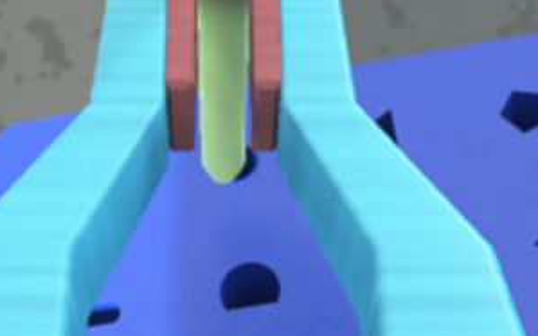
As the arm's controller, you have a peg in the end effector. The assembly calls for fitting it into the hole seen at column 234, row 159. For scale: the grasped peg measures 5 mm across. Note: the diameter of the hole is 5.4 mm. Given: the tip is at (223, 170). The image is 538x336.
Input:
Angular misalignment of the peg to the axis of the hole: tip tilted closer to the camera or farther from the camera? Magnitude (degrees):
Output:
farther, 3°
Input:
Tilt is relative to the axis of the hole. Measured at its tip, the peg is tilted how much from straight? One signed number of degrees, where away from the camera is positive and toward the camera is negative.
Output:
+3°
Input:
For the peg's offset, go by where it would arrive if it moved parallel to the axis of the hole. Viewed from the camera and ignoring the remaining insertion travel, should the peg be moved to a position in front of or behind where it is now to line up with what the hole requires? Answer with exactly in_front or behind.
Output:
behind
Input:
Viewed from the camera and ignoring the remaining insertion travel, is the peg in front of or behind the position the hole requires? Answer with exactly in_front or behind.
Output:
in_front
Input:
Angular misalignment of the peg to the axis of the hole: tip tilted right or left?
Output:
left
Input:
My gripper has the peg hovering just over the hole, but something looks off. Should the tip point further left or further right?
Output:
Further right.
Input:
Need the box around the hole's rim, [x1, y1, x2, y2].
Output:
[213, 141, 255, 178]
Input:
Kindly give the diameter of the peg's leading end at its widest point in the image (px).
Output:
27 px
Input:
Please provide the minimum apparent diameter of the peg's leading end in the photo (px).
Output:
24 px
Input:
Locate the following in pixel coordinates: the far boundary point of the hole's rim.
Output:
(228, 142)
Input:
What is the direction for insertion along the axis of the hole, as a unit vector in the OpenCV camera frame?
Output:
[0.16, 0.60, 0.79]
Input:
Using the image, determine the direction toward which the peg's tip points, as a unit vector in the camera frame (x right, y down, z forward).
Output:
[0.00, 0.59, 0.81]
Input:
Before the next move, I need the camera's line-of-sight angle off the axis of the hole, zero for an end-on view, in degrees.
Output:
31°
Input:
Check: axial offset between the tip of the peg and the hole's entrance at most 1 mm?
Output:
no
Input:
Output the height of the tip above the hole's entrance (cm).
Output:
0.9 cm
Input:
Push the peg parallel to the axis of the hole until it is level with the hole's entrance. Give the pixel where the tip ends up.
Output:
(235, 207)
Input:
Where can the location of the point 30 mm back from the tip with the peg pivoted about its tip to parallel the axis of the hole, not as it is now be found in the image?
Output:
(174, 27)
